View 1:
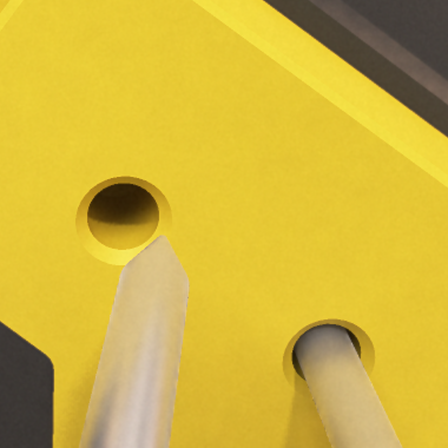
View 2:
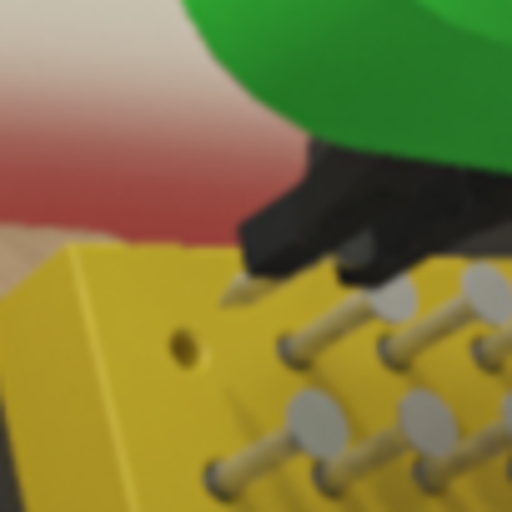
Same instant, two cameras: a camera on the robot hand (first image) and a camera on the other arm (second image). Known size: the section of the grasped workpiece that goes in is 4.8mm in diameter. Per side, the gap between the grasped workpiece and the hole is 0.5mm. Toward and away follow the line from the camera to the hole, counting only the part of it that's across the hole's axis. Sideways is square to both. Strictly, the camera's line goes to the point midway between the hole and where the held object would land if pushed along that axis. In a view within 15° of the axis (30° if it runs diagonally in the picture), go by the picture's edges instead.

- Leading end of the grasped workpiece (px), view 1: (162, 239)
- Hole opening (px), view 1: (123, 221)
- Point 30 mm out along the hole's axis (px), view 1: (159, 428)
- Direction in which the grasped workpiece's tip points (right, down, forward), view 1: [0.15, -0.34, 0.93]
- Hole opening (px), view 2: (189, 350)
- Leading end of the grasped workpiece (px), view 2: (219, 305)
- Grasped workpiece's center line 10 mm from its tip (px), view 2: (253, 285)
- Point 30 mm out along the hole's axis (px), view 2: (307, 268)
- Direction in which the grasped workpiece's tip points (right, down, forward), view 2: [-0.40, 0.29, 0.87]
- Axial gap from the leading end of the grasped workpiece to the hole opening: 0.0095 m
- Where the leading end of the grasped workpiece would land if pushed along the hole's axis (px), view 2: (184, 330)
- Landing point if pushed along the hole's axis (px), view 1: (150, 189)
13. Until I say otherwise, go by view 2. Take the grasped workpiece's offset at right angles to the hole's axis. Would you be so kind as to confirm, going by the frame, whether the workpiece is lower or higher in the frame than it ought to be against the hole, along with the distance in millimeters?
Higher, 3.0 mm
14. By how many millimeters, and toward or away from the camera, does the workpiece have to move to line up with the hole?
1.7 mm toward the camera.
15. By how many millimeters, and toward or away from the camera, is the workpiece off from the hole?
1.7 mm away from the camera.
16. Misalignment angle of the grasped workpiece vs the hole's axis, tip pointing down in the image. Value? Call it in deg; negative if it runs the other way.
-3
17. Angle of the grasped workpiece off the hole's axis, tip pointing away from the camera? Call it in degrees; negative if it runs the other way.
10
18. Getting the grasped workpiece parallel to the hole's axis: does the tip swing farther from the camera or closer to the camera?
Closer
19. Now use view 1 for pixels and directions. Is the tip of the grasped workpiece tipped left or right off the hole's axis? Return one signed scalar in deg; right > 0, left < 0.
10
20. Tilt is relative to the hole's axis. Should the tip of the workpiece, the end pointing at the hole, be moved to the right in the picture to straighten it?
No
